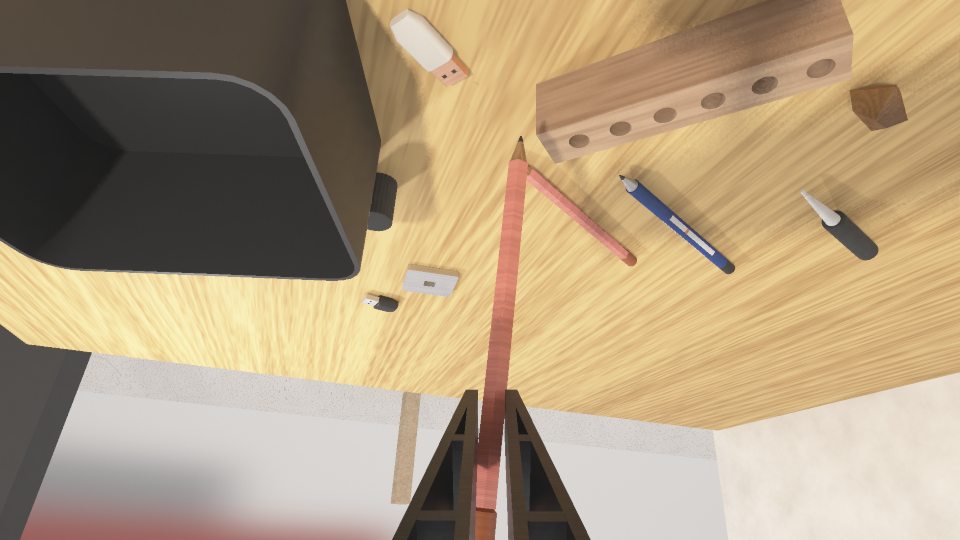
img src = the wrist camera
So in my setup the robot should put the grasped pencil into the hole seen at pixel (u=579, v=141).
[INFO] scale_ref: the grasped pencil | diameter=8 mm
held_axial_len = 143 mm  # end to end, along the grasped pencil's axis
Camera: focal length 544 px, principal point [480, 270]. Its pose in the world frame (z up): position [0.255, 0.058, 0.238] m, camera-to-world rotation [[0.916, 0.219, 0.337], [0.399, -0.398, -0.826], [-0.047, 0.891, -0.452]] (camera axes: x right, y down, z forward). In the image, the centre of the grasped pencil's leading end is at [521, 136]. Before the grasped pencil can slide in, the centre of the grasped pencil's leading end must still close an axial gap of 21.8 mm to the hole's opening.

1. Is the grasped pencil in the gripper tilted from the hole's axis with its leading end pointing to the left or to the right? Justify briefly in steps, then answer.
Leading end at [521, 136]
50 mm back along its center line: [508, 257]
If it were straight, that would be at [519, 253]
The difference has a component of 11.0 px to the left
At about 2.97 px/mm, that's 11.0 / 2.97 = 3.7 mm
Its rear end leans asin(3.7 / 50) = 4° that way, so its leading end points to the right
=> right
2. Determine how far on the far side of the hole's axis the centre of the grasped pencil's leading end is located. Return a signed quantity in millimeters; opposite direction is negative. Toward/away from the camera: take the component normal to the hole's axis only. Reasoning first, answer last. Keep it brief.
Leading end at [521, 136], hole at [579, 141]
Gap along the axis ≈ 21.8 mm
Pushed straight in, it lands at [521, 93]
Its miss has a component of 50.9 px nearer to the camera
Scale that way ≈ 1.69 px/mm
Offset = 50.9 / 1.69 = 30.1 mm
=> -30.1
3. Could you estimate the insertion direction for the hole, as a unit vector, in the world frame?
[0.00, 0.00, -1.00]
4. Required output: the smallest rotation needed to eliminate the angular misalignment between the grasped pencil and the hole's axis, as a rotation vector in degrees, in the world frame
[-5, 2, 0]
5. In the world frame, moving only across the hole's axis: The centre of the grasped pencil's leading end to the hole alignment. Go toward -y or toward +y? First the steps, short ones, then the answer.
Move to the right ≈ 23.2 mm, along [0.86, 0.51, 0.00]
Move further from the camera ≈ 30.2 mm, along [0.51, -0.86, 0.00]
y: 23.2 × 0.51 + 30.2 × -0.86 = -14.1 mm
=> -y
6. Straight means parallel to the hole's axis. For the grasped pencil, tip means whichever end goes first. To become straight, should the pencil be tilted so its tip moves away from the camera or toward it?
It should be tilted so its tip moves away from the camera.
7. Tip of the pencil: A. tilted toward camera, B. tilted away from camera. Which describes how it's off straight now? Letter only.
A
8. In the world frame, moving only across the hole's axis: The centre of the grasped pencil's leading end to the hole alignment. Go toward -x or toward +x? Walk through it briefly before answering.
Move to the right ≈ 23.2 mm, along [0.86, 0.51, 0.00]
Move further from the camera ≈ 30.2 mm, along [0.51, -0.86, 0.00]
x: 23.2 × 0.86 + 30.2 × 0.51 = 35.4 mm
=> +x
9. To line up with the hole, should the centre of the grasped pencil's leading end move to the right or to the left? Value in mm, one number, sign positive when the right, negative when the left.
23.2
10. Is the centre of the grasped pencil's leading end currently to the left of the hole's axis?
yes
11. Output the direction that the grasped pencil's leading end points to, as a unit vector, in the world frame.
[0.03, 0.09, -1.00]
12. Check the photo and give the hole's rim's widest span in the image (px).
21
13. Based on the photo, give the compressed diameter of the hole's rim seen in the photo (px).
13
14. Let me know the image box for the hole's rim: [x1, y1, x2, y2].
[568, 134, 589, 147]
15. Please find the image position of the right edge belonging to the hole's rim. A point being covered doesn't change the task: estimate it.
[589, 140]
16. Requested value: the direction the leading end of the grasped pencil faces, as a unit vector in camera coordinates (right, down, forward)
[0.11, -0.92, 0.38]
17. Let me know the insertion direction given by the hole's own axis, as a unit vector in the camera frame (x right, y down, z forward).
[0.05, -0.89, 0.45]
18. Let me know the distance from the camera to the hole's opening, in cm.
24.8 cm
